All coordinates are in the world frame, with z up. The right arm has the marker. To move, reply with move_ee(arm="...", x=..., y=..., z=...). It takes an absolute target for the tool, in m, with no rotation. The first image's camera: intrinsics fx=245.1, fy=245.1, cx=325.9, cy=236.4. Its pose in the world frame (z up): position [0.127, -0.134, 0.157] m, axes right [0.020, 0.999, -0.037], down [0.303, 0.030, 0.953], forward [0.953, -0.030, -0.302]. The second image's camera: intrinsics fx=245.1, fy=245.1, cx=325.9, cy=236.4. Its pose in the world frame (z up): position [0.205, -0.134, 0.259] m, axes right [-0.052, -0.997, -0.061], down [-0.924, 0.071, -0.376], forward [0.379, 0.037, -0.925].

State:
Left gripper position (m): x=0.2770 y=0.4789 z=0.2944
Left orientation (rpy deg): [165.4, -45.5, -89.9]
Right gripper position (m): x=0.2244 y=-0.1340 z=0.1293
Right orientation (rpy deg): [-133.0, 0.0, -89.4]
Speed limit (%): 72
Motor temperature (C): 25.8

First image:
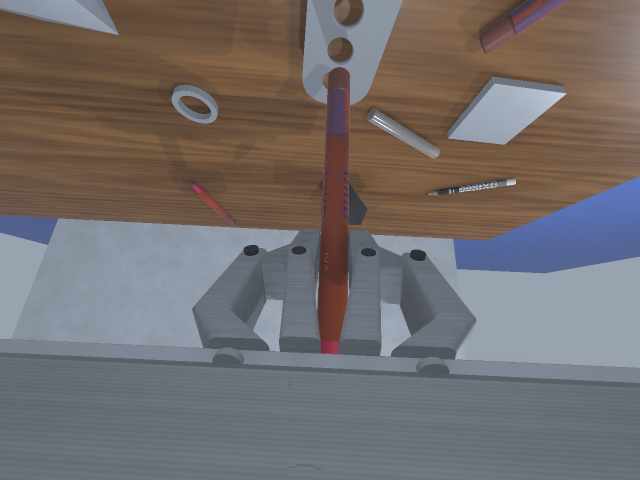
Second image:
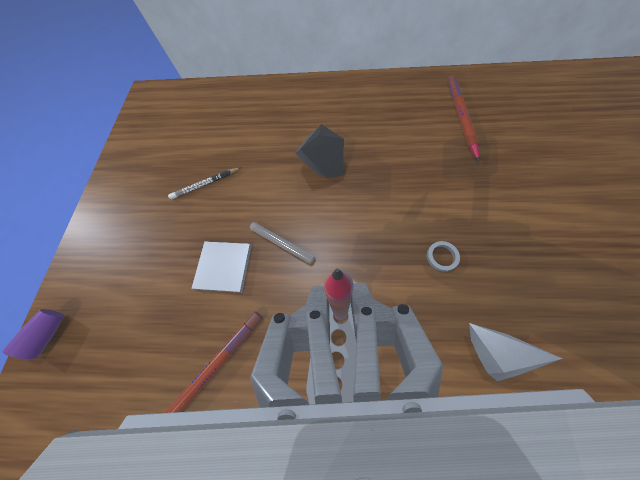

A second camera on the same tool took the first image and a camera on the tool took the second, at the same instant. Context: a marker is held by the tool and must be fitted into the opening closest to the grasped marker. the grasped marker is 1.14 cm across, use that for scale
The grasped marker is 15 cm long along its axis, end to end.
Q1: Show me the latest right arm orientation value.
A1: [-133.0, 0.0, -89.4]
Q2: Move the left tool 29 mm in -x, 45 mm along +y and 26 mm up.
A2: move_ee(arm="left", x=0.2480, y=0.5239, z=0.3204)
